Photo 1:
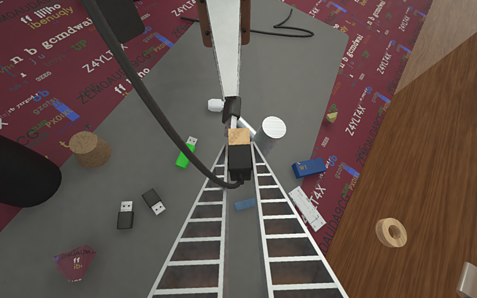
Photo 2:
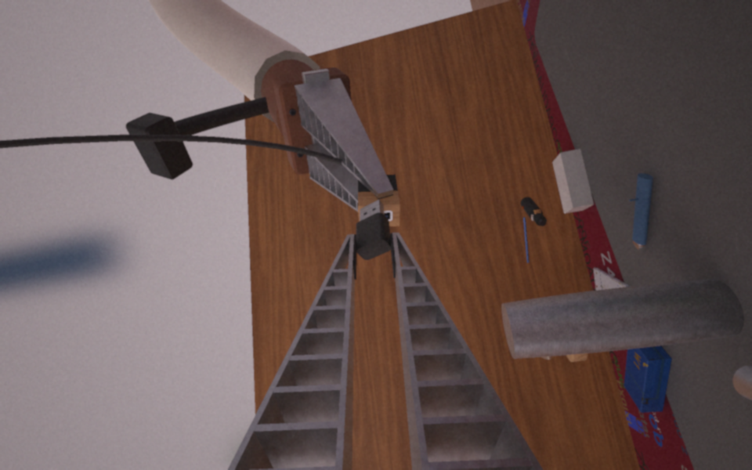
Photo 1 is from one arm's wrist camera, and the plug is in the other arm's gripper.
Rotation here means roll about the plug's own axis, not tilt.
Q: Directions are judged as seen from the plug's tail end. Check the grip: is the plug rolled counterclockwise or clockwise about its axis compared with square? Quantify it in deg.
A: counterclockwise, 30°
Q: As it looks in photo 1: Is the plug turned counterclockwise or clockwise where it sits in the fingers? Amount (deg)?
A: clockwise, 30°
